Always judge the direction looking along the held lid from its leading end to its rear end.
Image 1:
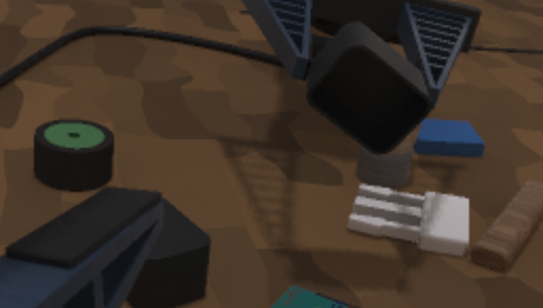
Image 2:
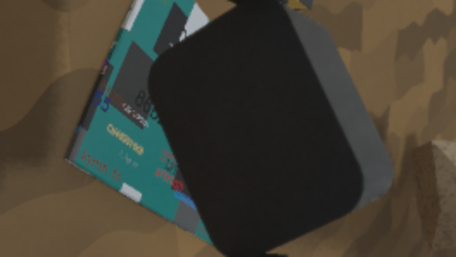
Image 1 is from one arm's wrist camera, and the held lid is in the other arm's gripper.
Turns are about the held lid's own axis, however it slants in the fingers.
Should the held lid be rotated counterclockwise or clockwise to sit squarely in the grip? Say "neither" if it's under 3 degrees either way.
Counterclockwise
